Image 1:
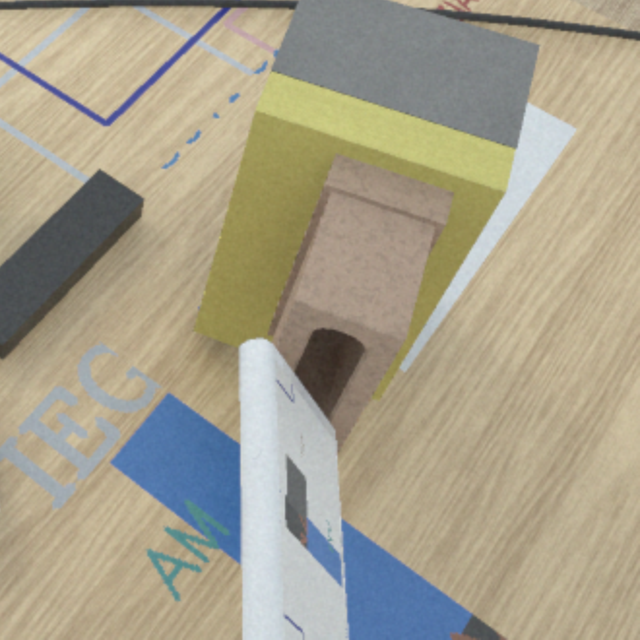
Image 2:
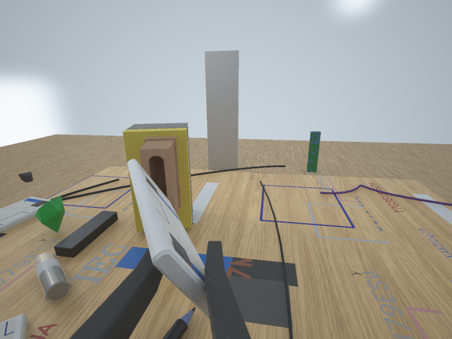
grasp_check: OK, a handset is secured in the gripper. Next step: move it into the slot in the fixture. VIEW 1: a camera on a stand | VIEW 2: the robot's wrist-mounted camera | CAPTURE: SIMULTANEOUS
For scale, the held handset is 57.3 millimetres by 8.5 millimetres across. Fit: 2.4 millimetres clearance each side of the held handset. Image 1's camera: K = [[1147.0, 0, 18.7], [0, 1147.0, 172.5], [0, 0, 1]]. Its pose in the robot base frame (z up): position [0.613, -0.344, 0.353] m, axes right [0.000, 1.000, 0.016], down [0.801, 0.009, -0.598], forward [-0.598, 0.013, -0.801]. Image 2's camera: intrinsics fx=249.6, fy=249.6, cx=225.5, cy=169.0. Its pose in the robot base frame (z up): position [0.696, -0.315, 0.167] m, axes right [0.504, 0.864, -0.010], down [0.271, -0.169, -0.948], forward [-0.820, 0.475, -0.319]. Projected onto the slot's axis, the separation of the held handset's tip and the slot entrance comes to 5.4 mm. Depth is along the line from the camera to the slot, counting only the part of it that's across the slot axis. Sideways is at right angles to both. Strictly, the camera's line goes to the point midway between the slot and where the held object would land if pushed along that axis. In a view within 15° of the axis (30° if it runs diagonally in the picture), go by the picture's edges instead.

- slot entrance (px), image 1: [314, 391]
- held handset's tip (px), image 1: [289, 387]
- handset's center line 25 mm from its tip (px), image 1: [293, 480]
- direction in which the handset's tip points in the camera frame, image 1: [0.10, -0.80, 0.59]
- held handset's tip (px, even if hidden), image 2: [149, 184]
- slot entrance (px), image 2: [158, 188]
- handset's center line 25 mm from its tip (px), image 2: [154, 195]
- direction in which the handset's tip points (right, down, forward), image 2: [-0.41, -0.30, 0.86]
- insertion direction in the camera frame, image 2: [-0.12, -0.32, 0.94]
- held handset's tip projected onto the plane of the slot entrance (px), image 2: [150, 182]
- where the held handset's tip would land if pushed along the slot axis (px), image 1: [295, 370]

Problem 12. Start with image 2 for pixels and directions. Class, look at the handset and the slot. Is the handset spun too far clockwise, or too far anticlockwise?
anticlockwise

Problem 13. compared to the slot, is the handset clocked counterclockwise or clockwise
counterclockwise

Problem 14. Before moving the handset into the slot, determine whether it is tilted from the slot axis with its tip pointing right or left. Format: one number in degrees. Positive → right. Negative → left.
-16

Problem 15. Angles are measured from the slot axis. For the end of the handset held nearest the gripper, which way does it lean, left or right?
right

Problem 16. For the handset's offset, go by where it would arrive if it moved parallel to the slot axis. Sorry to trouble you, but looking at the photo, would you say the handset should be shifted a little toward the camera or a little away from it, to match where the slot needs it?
away

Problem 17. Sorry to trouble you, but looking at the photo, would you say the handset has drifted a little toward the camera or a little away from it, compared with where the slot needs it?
toward

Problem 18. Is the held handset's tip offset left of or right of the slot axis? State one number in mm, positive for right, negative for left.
-8.8

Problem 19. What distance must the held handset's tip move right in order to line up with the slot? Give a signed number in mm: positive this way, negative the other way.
8.8

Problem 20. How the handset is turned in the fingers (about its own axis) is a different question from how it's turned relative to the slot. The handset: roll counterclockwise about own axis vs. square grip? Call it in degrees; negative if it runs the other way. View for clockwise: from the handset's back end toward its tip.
29
